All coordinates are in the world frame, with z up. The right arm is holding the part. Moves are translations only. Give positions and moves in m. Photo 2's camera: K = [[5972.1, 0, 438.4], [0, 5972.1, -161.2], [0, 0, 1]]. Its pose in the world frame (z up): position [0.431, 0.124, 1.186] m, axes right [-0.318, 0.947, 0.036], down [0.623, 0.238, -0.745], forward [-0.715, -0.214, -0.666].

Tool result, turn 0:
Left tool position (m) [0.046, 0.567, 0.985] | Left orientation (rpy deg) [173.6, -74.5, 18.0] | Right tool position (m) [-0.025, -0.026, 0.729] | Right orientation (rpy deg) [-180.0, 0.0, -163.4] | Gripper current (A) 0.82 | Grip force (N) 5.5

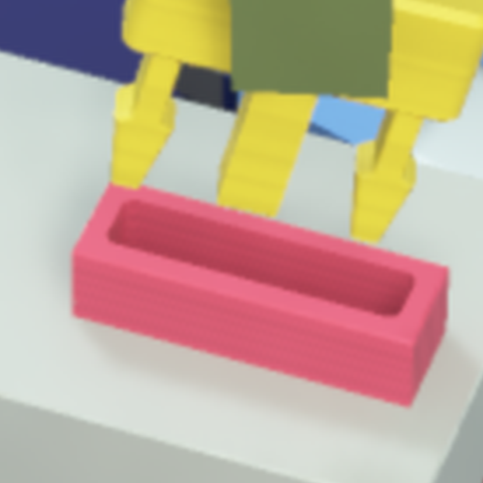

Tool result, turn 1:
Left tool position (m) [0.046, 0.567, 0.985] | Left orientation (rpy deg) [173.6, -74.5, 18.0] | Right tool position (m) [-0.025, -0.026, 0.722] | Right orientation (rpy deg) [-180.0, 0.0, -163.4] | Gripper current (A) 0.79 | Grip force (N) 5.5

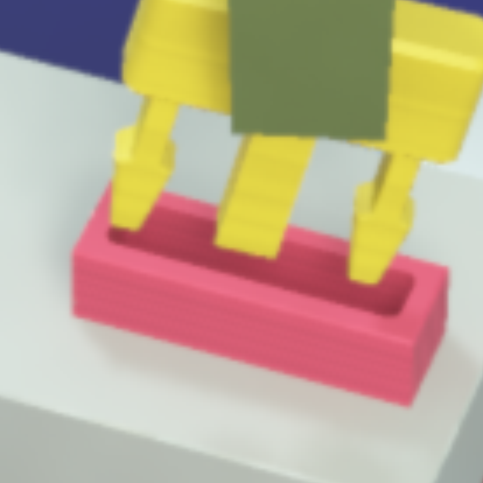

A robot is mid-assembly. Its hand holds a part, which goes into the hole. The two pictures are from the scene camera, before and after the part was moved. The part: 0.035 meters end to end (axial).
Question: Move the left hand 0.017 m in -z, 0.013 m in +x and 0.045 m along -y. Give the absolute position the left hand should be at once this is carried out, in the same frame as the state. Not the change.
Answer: [0.059, 0.522, 0.968]
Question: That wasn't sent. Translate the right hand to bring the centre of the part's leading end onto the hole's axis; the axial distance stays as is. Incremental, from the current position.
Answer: [-0.006, 0.000, 0.000]
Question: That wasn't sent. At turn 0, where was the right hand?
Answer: [-0.025, -0.026, 0.729]
